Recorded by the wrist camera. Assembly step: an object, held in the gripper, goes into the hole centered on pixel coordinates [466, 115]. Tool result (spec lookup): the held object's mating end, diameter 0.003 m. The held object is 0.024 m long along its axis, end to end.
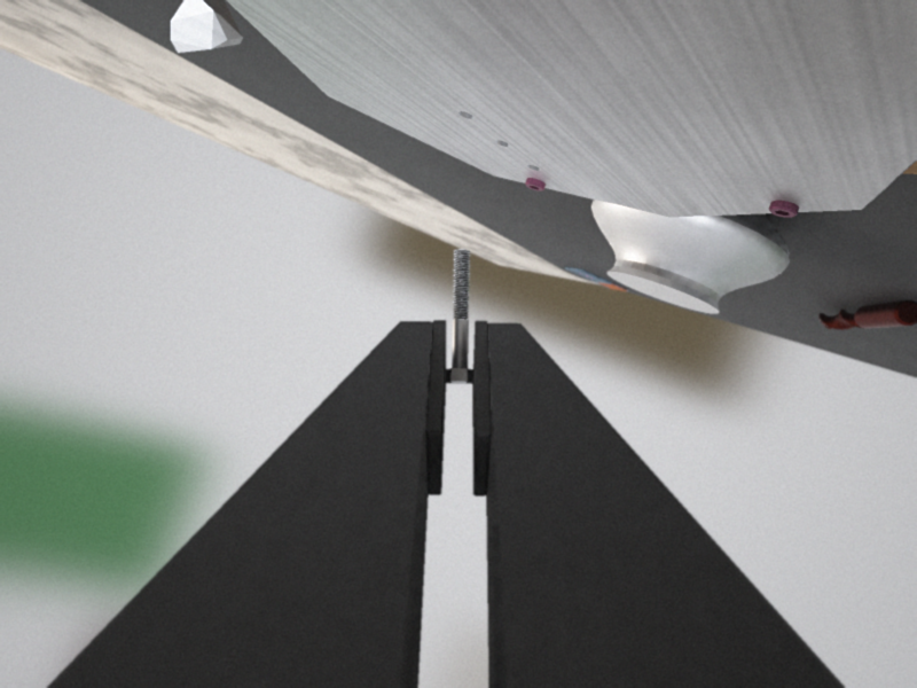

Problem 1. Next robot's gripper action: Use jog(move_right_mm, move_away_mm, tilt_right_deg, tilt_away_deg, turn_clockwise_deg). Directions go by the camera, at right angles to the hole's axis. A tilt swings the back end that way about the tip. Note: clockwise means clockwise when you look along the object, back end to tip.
jog(-7.2, 17.5, -16, 8, 0)
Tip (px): (462, 250)
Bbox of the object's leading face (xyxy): [453, 248, 470, 252]
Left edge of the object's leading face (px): (453, 250)
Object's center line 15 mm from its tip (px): (460, 334)
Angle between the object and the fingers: 43 deg
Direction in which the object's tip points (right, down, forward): [0.02, -0.99, 0.10]
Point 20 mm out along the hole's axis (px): (435, 208)
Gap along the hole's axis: 2.87 cm
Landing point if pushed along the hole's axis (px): (512, 96)
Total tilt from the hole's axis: 18 deg
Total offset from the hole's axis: 1.89 cm
